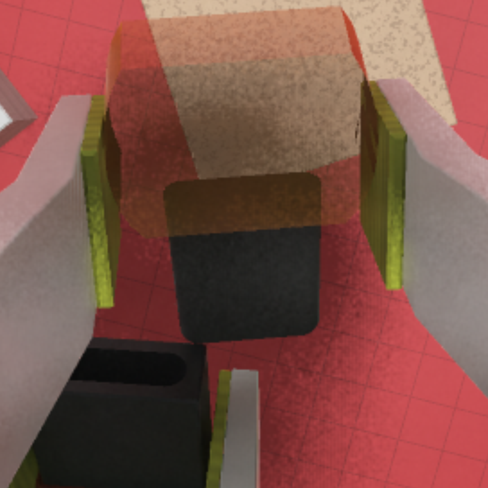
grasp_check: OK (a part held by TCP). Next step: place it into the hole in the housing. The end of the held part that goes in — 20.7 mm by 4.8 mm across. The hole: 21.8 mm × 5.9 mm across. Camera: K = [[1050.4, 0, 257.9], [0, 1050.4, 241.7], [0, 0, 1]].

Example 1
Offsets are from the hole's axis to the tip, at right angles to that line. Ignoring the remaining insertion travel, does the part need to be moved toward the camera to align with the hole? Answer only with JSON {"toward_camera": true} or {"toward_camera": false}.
{"toward_camera": true}

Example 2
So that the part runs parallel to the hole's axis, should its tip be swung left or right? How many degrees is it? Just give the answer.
left, 1.4°

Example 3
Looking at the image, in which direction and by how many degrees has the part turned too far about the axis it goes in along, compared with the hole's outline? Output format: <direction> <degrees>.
counterclockwise 9.3

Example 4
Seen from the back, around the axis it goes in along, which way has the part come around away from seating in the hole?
Counterclockwise

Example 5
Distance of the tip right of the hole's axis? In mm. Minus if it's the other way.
21

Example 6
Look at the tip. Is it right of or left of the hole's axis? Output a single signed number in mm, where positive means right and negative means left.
21

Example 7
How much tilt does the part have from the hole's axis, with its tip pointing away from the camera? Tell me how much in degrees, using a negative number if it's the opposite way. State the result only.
-1.6

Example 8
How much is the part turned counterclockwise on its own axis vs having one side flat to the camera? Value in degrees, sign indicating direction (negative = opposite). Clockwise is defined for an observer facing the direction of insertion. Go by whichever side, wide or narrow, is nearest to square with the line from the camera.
1.8
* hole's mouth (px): (112, 365)
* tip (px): (250, 327)
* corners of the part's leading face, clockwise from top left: (184, 321), (312, 311), (316, 334), (185, 344)
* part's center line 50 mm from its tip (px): (234, 47)
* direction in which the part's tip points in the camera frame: [0.03, 0.70, 0.71]

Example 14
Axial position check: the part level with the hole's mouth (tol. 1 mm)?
yes
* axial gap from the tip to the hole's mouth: 0 mm
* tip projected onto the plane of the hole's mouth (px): (250, 329)
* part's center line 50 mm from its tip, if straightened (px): (246, 54)
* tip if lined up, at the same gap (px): (111, 364)
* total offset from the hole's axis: 21 mm
